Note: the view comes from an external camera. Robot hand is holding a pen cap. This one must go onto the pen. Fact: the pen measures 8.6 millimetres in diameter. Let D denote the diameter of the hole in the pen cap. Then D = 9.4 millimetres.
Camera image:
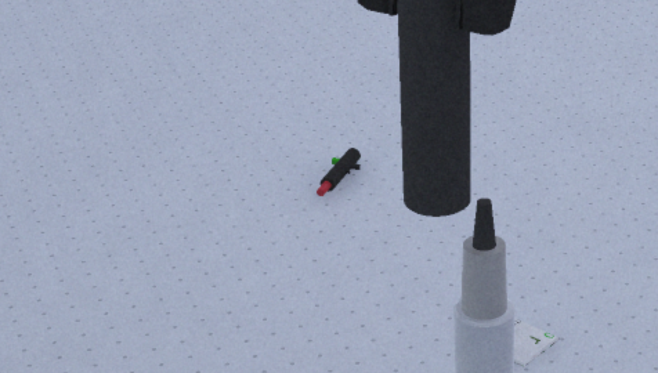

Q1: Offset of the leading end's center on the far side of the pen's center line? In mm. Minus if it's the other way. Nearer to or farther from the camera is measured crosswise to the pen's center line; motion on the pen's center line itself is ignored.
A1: -10.8
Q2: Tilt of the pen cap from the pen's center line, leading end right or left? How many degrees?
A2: 0.0°
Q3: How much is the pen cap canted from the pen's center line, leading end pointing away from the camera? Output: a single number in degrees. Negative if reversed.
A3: 0.0
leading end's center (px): [437, 200]
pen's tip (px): [484, 201]
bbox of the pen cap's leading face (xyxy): [403, 184, 470, 217]
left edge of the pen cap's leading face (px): [403, 201]
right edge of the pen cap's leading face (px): [470, 200]
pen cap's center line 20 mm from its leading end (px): [435, 91]
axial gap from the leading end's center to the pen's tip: 6.3 mm
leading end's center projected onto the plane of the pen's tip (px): [437, 233]
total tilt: 0.0°
